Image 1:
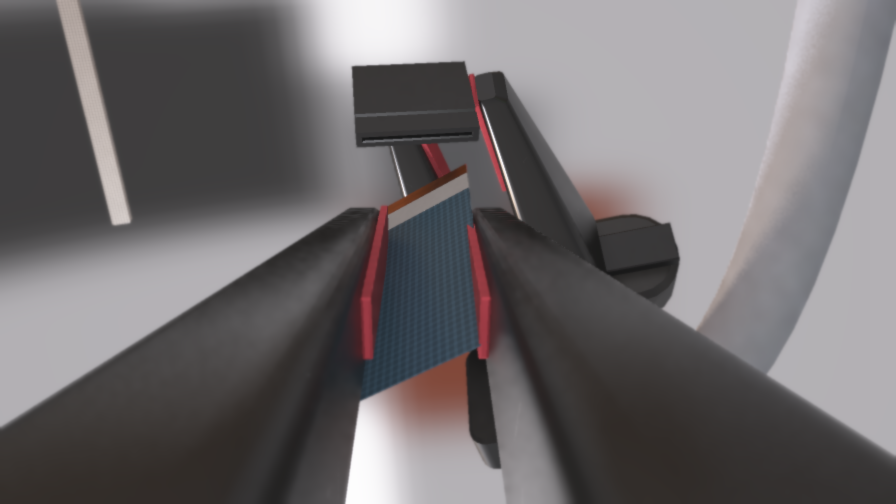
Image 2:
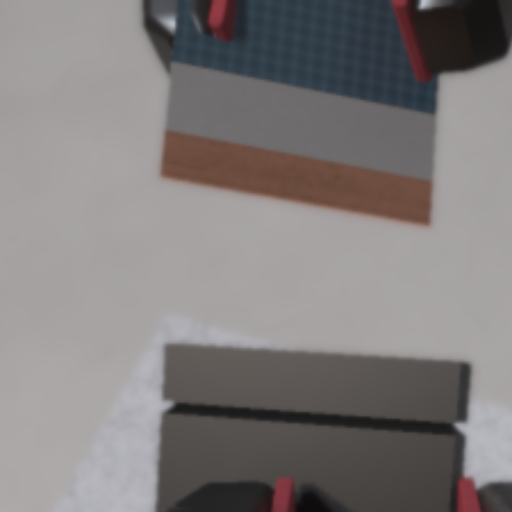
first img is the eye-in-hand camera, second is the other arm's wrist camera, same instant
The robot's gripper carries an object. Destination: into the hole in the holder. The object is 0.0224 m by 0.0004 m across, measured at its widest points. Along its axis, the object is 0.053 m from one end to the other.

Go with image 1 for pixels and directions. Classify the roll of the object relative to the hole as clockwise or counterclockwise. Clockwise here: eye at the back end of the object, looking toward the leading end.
counterclockwise
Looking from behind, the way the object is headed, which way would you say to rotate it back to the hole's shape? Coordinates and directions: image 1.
Clockwise.
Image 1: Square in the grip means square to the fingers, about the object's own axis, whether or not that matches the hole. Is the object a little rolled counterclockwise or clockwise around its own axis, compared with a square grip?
counterclockwise
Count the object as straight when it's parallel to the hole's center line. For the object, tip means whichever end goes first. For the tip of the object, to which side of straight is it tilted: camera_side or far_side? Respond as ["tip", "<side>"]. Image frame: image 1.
["tip", "far_side"]
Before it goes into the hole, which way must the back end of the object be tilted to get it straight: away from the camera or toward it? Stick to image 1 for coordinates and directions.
The back end must be tilted 18.5° away from the camera.
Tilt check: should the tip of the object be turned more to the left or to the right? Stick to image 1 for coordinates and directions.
left
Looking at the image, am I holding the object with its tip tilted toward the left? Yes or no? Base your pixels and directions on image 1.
No
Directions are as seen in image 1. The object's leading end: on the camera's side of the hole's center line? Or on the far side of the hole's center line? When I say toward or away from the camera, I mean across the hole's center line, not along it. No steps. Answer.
far side
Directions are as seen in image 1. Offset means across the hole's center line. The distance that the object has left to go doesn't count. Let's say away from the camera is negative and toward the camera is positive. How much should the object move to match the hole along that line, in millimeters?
+3.7 mm
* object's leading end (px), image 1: (418, 190)
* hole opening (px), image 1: (418, 137)
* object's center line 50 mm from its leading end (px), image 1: (415, 358)
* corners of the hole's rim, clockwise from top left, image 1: (363, 138), (471, 132), (471, 136), (363, 141)
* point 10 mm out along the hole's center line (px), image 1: (422, 170)
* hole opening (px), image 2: (316, 352)
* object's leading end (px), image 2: (297, 202)
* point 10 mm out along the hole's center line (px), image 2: (324, 230)
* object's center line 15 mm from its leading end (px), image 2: (311, 35)
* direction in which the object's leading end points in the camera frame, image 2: [-0.06, 0.97, -0.22]
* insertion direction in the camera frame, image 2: [-0.07, 0.99, 0.11]
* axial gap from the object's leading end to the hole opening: 11.7 mm
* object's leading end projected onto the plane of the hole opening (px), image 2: (288, 349)
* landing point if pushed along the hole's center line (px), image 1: (412, 151)
